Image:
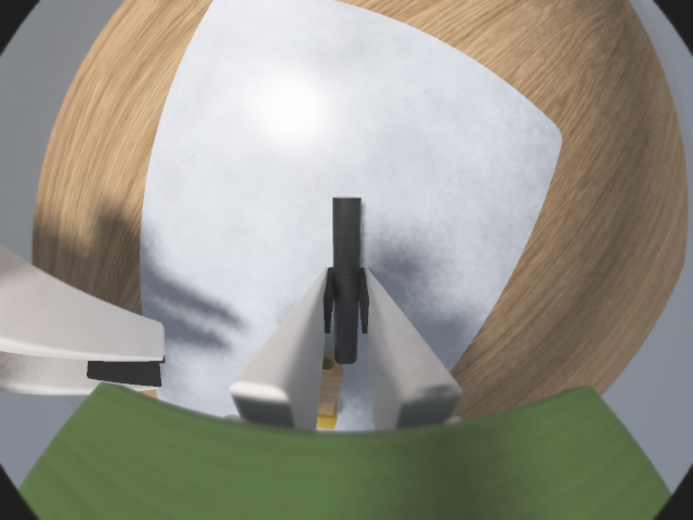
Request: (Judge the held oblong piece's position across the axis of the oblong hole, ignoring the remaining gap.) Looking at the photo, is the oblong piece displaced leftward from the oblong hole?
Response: No
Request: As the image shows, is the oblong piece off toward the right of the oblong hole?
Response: Yes
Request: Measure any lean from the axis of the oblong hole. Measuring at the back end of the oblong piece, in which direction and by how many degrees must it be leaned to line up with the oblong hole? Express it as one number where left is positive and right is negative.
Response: -10°
